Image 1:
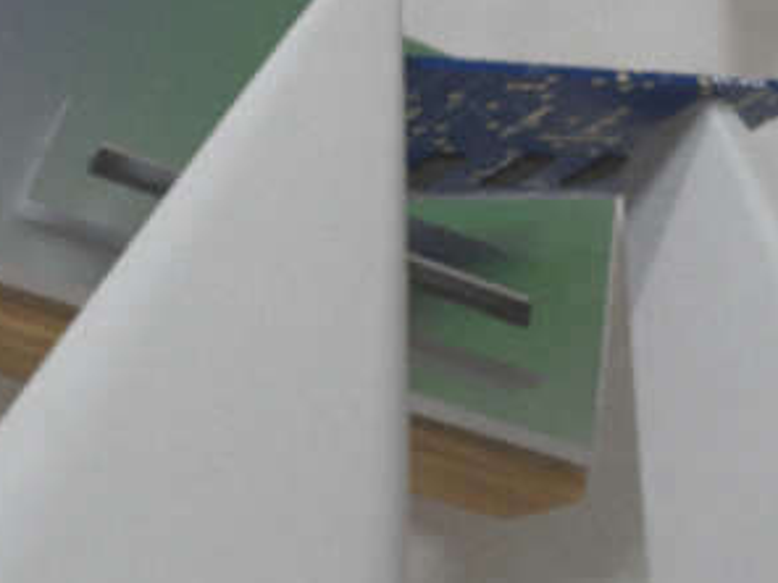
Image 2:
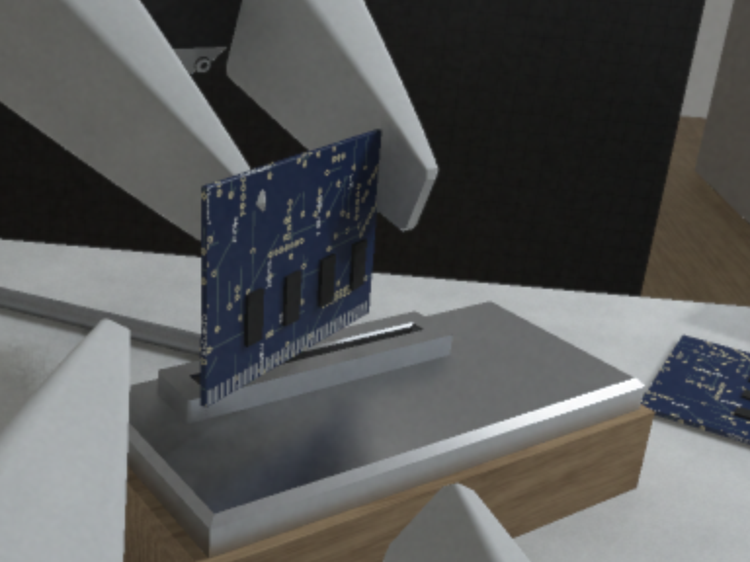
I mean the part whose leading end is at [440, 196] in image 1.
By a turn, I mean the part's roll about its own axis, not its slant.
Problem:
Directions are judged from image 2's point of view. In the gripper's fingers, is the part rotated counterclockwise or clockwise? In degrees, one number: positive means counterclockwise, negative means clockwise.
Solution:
21
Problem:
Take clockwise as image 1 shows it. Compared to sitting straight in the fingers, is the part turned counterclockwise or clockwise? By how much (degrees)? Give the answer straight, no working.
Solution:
Counterclockwise, 21°
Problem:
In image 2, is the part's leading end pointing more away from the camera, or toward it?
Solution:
Away
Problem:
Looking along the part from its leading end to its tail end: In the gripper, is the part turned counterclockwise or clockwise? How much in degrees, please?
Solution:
Clockwise, 21°
